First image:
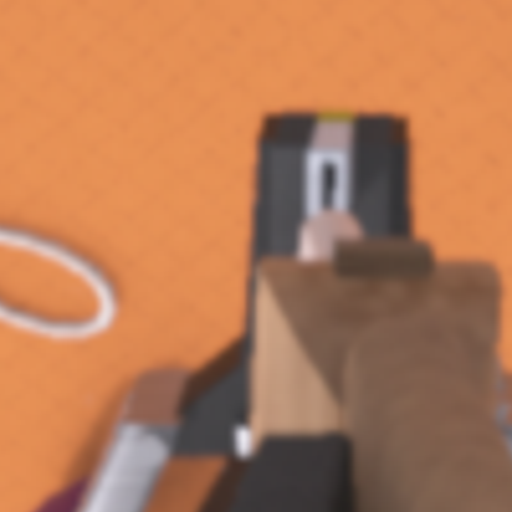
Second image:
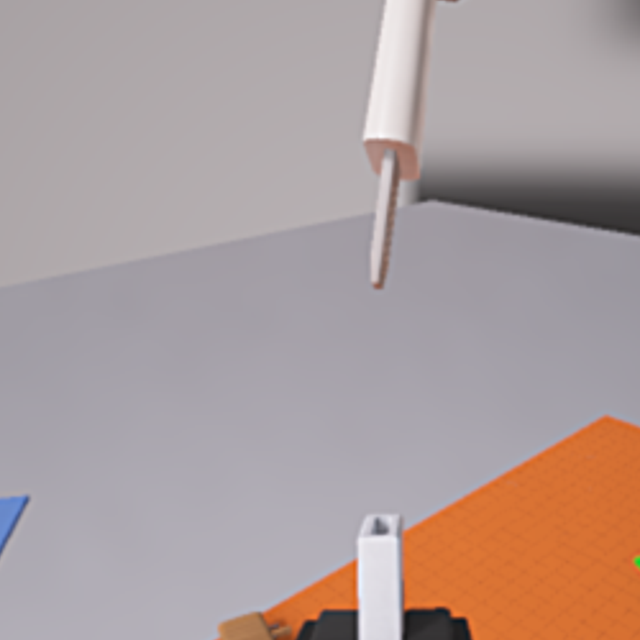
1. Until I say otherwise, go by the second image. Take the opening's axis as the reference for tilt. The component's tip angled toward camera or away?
toward

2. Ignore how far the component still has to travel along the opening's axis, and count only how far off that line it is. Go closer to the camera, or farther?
Closer.

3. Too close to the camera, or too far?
Too far.

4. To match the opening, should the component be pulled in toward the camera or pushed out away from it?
Pulled in

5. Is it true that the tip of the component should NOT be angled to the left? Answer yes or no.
yes
